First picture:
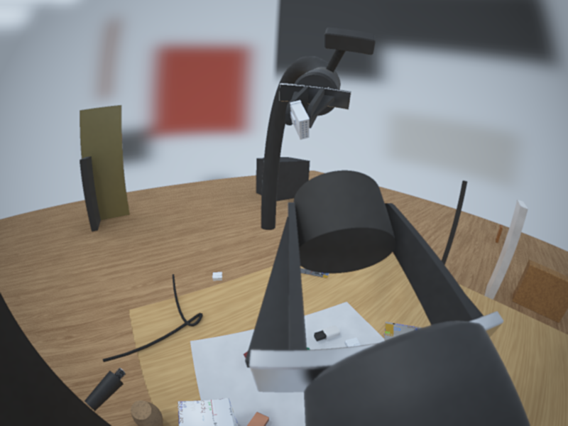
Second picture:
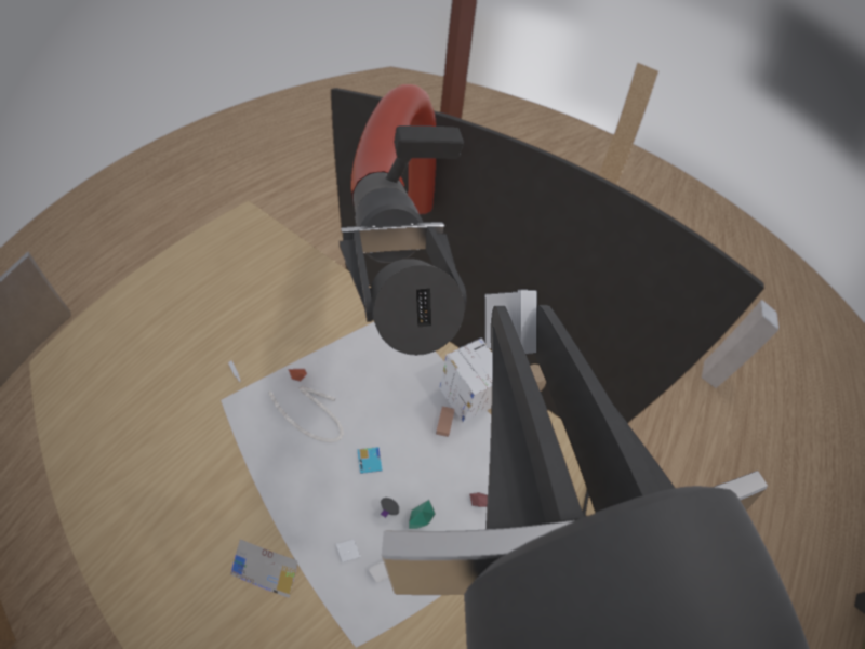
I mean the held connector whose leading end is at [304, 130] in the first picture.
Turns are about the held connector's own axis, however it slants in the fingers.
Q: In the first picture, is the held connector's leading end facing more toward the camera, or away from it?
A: toward
